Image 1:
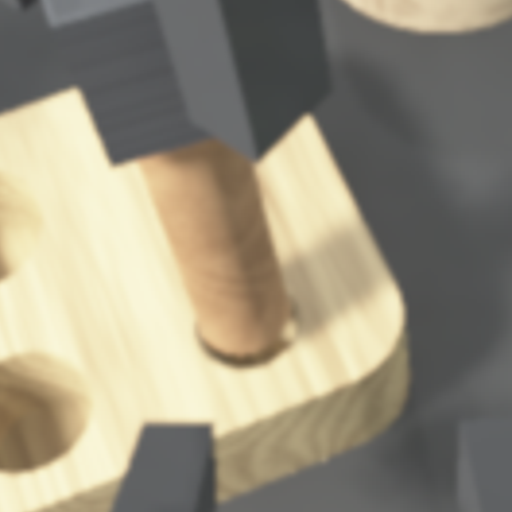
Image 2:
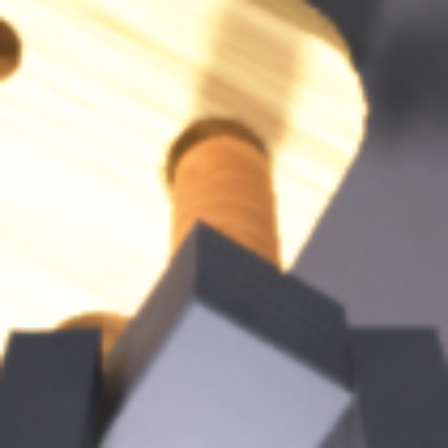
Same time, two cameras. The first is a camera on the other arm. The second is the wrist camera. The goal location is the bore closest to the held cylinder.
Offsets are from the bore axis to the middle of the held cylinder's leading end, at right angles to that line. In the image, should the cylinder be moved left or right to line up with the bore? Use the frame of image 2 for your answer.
Left
